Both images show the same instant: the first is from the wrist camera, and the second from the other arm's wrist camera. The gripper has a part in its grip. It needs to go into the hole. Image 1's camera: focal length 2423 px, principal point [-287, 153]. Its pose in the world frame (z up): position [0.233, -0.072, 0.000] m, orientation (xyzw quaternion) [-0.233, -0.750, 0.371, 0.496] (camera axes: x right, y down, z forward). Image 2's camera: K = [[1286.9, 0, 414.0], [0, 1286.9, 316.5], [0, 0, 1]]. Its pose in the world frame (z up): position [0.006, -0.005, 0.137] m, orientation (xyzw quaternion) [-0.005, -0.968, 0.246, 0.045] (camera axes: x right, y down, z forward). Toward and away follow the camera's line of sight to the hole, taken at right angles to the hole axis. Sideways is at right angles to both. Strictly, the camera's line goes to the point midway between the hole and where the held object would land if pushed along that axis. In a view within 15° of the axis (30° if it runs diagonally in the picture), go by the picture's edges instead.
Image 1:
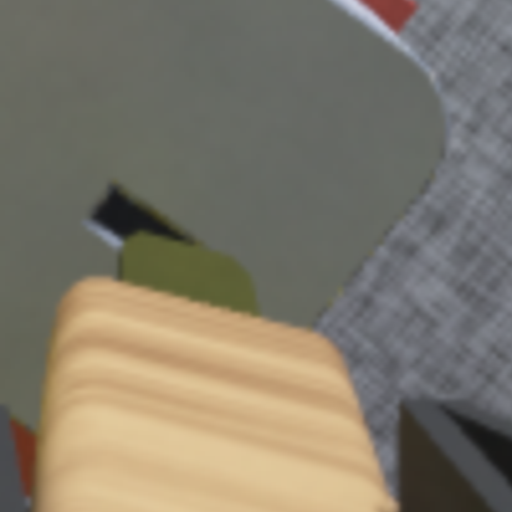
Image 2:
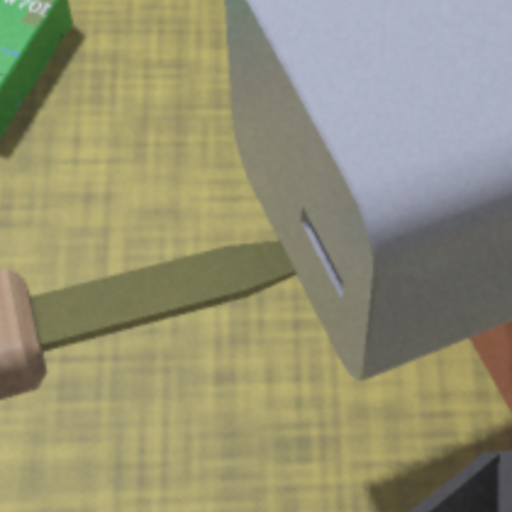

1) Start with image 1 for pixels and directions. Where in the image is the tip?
[182, 246]
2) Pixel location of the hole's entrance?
[161, 246]
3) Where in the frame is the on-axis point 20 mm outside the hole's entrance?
[187, 309]
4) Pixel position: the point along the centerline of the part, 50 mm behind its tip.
[198, 393]
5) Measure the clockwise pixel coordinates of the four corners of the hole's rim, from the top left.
[114, 190], [231, 272], [208, 302], [91, 220]
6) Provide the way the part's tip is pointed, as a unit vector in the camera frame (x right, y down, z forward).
[0.16, -0.18, 0.97]
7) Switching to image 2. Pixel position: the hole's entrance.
[321, 251]
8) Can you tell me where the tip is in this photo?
[288, 257]
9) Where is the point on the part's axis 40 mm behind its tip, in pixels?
[28, 325]
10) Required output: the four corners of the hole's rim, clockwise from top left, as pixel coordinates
[303, 210], [340, 281], [339, 293], [303, 223]
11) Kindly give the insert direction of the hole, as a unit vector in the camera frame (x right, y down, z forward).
[0.89, -0.35, 0.28]
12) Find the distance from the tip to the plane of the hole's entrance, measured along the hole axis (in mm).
5.7 mm
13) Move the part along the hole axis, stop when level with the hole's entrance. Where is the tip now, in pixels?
[322, 245]
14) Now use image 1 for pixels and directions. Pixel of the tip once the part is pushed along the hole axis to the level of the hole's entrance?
[175, 230]
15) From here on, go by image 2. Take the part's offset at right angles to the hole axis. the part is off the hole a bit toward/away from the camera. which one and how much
toward, 1.9 mm
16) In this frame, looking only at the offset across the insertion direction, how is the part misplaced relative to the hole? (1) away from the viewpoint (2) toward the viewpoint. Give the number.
2
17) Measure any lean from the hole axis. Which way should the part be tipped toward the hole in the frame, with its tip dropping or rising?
rising
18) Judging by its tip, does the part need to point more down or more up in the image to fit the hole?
up
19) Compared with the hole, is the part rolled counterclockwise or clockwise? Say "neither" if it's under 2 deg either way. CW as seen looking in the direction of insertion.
counterclockwise
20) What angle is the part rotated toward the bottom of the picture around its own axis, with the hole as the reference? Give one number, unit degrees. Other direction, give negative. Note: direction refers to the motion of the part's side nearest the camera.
-22
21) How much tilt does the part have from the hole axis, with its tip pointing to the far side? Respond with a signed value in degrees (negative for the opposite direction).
-4
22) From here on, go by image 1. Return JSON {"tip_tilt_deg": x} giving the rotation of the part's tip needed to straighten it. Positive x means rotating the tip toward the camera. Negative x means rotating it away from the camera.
{"tip_tilt_deg": 5}
